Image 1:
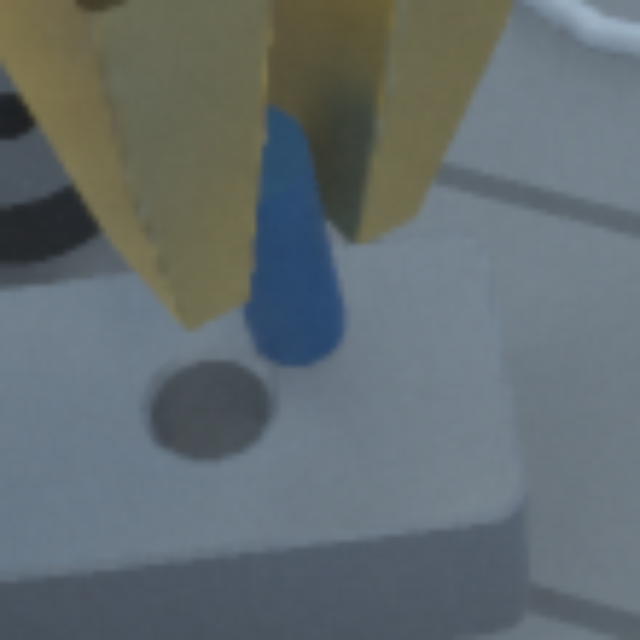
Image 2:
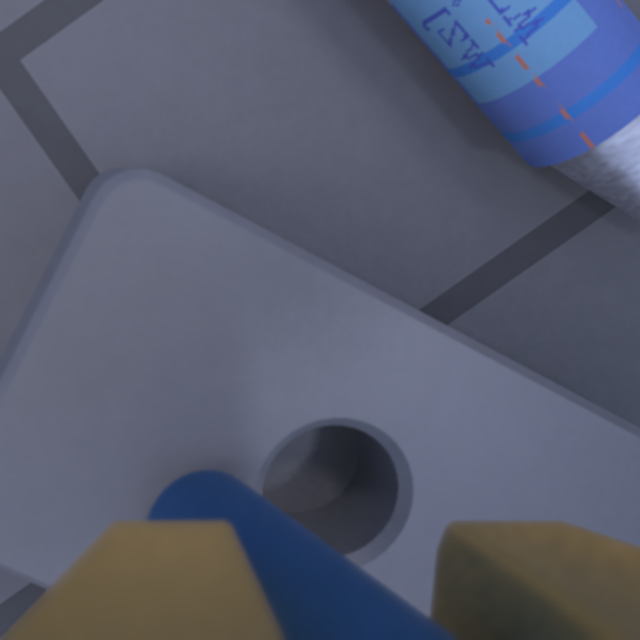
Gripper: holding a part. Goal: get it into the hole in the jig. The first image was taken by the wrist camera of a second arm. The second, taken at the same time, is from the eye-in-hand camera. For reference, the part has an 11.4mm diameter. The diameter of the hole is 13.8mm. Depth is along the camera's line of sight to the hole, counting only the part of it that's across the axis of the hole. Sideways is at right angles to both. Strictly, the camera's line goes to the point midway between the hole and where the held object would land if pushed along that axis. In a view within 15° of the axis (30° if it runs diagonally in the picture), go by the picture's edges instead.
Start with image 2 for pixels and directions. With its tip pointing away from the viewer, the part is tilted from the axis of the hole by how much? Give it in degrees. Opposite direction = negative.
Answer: 3
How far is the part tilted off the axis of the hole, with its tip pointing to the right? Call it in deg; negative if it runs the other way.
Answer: -10
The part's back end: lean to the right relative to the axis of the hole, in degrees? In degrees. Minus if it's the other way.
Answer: 10
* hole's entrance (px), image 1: (210, 403)
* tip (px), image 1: (297, 322)
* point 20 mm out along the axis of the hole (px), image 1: (186, 298)
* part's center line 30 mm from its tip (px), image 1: (263, 195)
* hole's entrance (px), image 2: (334, 496)
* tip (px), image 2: (205, 531)
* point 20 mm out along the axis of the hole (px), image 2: (422, 604)
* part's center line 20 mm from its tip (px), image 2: (287, 618)
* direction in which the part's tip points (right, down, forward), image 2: [-0.19, -0.01, 0.98]
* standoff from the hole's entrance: 3.2 mm
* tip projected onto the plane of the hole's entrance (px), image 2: (199, 516)
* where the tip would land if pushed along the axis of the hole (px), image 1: (300, 338)
